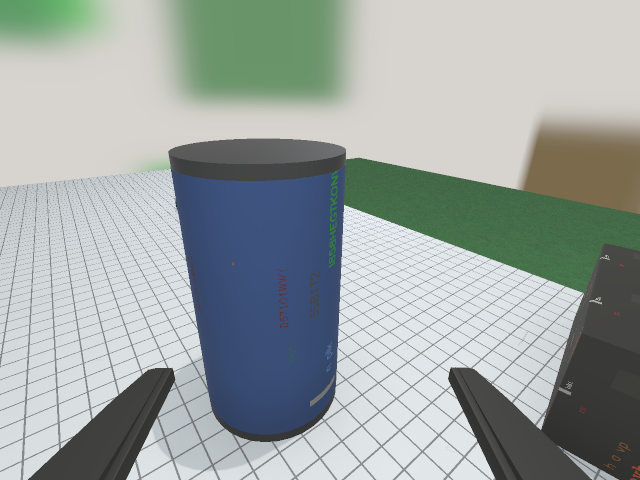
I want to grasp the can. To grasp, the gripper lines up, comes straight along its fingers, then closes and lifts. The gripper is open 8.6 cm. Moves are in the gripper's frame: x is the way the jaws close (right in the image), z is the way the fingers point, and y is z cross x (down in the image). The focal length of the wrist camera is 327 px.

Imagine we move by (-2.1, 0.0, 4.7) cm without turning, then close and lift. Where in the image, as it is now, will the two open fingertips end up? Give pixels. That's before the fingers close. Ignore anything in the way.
(168, 292) and (362, 292)

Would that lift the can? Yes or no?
Yes
